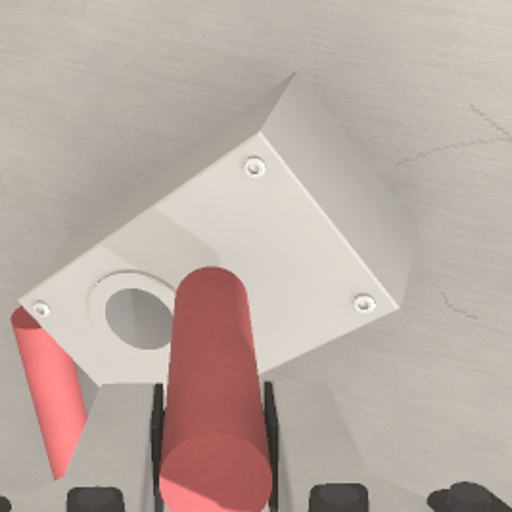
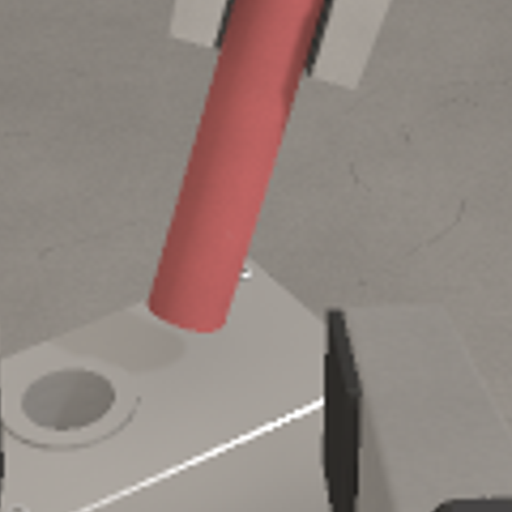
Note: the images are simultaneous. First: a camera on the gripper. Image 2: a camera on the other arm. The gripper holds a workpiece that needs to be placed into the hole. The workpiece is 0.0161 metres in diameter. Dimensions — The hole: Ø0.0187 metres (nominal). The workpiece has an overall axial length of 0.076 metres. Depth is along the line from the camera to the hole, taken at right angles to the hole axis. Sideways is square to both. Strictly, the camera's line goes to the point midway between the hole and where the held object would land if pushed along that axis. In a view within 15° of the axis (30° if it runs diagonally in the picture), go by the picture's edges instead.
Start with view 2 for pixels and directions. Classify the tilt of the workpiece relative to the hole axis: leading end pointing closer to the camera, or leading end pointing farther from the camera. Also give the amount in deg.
Closer, 11°
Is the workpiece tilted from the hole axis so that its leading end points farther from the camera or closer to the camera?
Closer
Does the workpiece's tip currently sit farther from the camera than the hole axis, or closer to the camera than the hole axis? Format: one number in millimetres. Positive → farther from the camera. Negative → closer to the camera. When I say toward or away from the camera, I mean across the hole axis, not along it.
10.3
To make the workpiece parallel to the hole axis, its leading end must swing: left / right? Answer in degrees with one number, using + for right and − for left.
21
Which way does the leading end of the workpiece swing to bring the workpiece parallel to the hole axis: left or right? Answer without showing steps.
Right
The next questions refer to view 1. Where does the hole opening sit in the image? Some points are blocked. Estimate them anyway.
(139,319)
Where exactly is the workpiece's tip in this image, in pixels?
(211,301)
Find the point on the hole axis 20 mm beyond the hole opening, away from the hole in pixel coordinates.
(109,368)
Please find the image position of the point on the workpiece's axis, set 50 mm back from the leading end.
(213,400)
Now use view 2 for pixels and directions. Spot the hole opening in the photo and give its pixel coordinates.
(68,399)
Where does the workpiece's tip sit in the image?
(186,312)
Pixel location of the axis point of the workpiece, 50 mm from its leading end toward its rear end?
(255,81)
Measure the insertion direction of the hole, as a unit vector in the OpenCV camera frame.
[0.12, 0.82, 0.56]
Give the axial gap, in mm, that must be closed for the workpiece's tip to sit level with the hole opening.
10.1 mm
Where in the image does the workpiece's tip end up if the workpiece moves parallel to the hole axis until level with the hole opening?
(189,351)
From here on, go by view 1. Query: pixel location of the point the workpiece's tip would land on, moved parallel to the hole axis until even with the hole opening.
(224,276)
